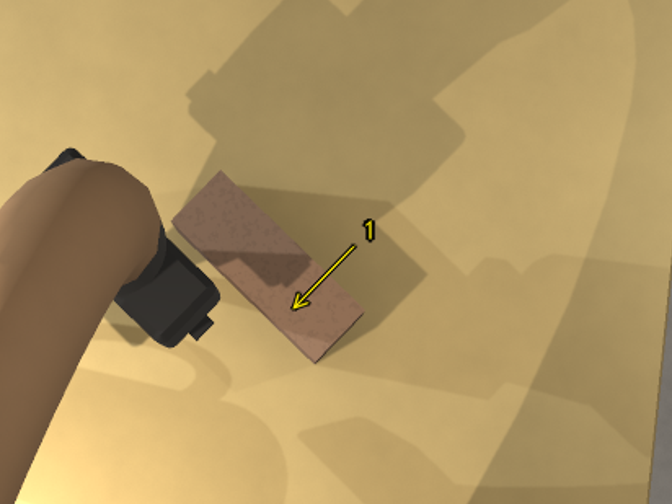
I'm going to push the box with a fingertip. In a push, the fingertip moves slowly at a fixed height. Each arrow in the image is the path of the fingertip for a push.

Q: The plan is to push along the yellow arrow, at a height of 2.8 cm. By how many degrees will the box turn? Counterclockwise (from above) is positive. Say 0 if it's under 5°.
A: -25
